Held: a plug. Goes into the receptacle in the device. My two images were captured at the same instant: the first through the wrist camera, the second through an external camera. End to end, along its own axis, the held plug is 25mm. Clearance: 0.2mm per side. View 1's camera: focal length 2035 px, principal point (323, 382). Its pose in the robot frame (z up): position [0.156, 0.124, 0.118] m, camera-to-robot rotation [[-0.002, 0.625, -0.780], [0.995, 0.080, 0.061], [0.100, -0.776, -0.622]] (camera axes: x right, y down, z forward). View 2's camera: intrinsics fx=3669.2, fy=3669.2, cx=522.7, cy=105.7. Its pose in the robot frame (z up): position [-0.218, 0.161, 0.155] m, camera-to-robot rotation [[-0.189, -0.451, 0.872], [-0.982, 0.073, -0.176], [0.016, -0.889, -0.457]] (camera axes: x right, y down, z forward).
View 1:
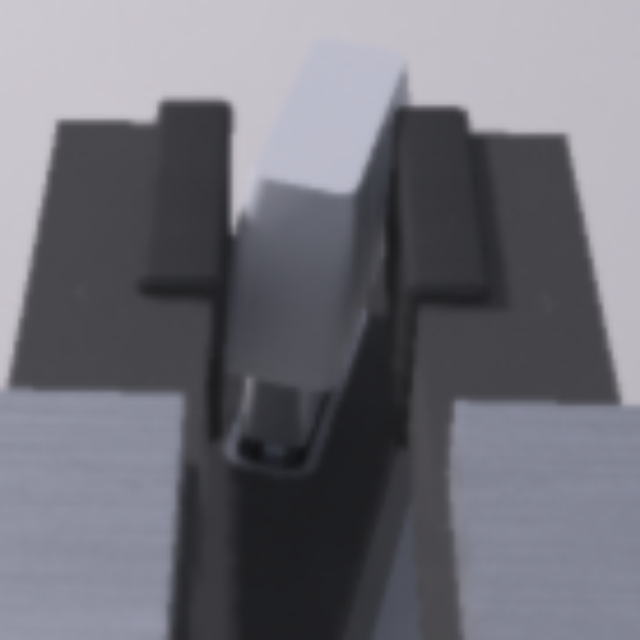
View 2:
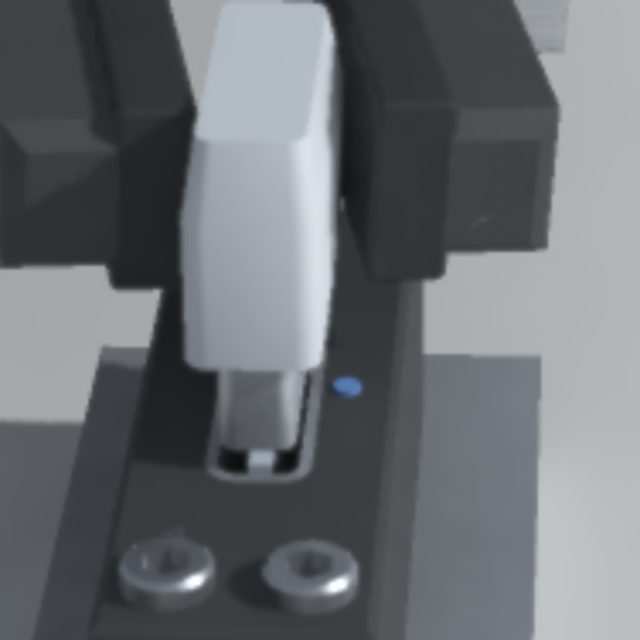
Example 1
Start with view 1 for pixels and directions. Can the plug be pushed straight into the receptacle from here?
Yes. It's lined up and straight, so push it straight in.

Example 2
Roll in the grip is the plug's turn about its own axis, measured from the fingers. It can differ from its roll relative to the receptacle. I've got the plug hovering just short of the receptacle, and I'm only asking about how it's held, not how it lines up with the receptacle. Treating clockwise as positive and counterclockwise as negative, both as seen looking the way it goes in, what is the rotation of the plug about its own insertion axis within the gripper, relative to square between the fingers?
13°

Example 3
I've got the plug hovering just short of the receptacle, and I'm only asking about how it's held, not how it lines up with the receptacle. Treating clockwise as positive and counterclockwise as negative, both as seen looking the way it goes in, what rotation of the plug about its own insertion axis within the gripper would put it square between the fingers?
-13°
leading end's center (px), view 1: (302, 360)
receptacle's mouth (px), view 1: (299, 378)
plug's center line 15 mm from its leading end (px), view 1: (320, 217)
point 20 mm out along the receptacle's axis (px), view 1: (322, 187)
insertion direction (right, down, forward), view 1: [-0.10, 0.78, 0.62]
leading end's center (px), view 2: (269, 367)
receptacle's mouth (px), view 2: (270, 387)
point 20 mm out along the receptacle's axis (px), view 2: (266, 154)
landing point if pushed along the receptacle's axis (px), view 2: (270, 388)
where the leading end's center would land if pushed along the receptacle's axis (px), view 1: (300, 377)
